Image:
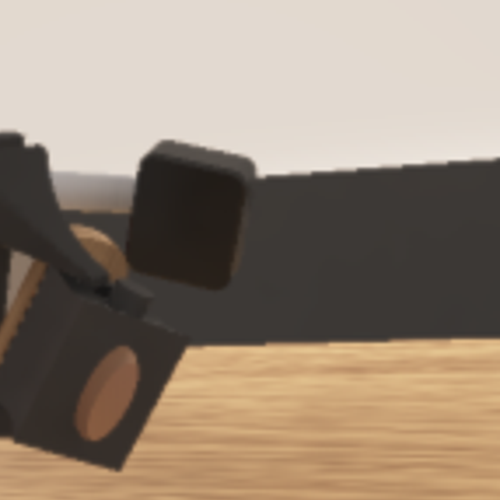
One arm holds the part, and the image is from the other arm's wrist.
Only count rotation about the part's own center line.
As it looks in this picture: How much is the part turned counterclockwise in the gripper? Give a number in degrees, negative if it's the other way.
-20
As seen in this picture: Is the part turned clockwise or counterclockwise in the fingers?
clockwise
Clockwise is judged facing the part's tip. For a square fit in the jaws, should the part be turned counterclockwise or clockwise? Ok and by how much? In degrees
counterclockwise, 20°
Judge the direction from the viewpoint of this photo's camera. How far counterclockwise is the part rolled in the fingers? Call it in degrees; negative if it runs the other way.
-20
